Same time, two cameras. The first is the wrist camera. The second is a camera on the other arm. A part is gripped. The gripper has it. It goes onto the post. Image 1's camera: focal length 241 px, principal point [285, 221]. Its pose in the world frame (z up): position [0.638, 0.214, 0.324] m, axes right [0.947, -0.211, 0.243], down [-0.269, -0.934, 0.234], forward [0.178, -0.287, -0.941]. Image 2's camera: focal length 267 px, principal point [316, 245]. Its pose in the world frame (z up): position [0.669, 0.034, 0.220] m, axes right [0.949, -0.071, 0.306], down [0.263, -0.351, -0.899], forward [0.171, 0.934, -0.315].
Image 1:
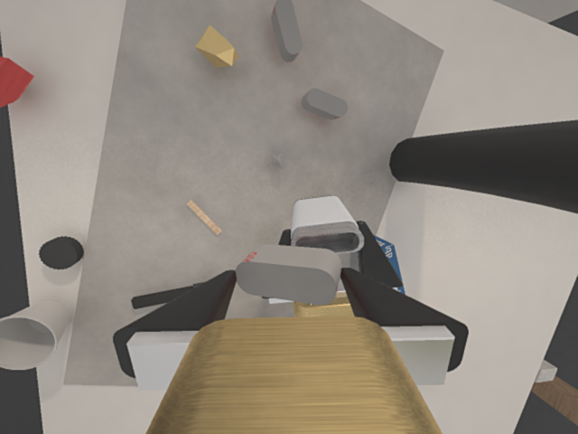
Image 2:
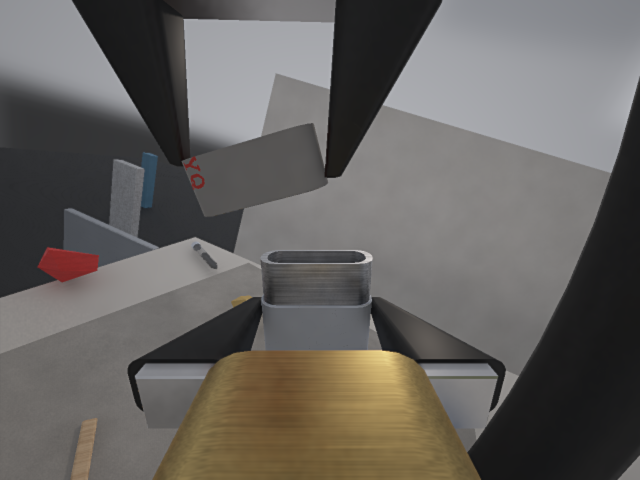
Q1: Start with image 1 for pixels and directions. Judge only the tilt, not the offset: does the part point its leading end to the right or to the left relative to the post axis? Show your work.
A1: Leading end at [294, 261]
20 mm back along its center line: [284, 279]
If it were straight, that would be at [294, 279]
The difference has a component of 9.7 px to the left
At about 1.89 px/mm, that's 9.7 / 1.89 = 5.1 mm
Its back end leans asin(5.1 / 20) = 15° that way, so its leading end points to the right
Answer: right
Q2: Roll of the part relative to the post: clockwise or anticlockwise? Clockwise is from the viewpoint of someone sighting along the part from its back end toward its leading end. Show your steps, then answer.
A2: Across its leading end, its midline runs from [253, 257] to [341, 266]
Matched to the post, that would run from [254, 261] to [341, 262]
So it's rolled about 5° clockwise
Answer: clockwise
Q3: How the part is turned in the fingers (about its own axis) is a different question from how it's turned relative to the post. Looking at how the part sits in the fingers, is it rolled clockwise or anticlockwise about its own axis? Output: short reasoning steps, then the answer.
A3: Across its leading end, its midline runs from [253, 257] to [341, 266]
Square in the fingers, that would run from [253, 256] to [341, 268]
So it's rolled about 2° anticlockwise
Answer: anticlockwise
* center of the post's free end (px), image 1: [327, 244]
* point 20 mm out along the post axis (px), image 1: [330, 256]
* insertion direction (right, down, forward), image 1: [0.06, -0.30, 0.95]
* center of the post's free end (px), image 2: [316, 256]
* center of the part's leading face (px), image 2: [265, 199]
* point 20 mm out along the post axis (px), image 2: [316, 213]
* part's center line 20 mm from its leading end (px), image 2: [249, 151]
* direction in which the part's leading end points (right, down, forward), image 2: [0.26, 0.91, 0.33]
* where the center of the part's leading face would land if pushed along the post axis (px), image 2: [269, 254]
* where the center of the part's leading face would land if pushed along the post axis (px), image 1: [295, 245]
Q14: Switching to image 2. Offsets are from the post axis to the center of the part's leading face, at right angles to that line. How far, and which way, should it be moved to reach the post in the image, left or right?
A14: 21.4 mm right
